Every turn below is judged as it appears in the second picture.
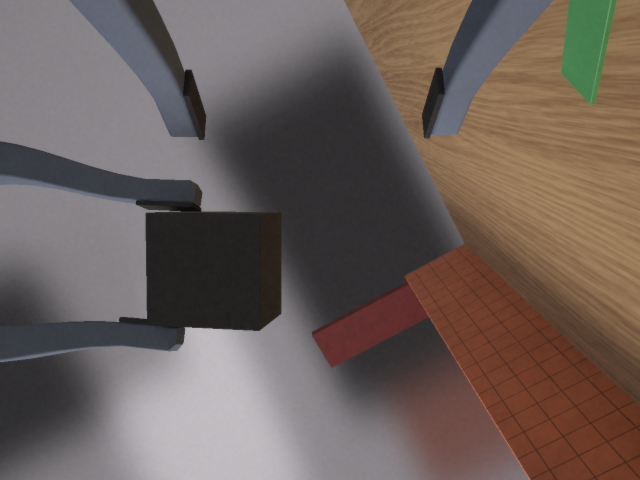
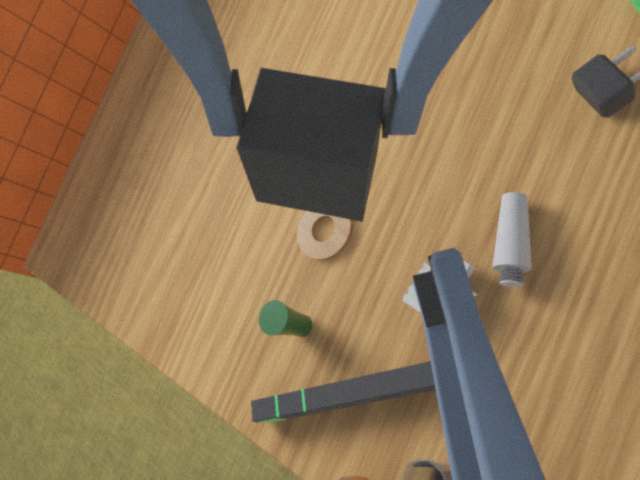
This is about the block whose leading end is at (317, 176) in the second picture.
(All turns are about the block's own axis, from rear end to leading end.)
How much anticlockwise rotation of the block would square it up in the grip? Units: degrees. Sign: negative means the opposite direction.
13
